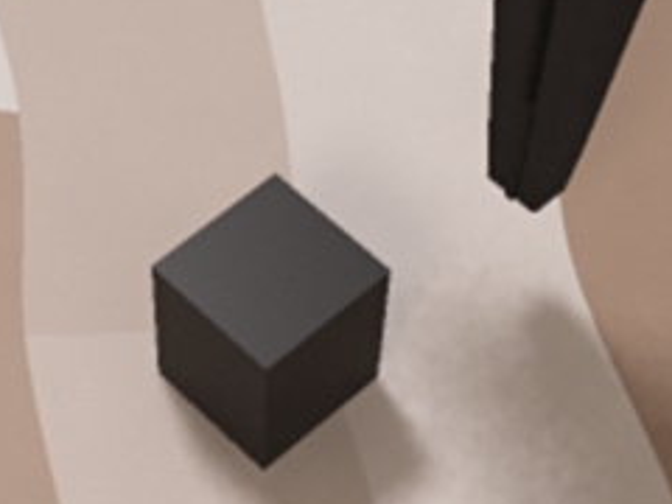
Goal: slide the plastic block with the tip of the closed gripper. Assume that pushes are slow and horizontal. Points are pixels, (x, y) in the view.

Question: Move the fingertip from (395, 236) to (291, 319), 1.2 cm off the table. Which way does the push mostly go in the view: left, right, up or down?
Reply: left

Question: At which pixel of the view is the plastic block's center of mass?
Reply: (269, 323)

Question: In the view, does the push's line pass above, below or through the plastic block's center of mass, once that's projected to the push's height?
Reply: Through it

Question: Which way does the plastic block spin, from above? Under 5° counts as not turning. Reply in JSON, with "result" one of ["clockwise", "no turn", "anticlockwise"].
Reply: {"result": "no turn"}
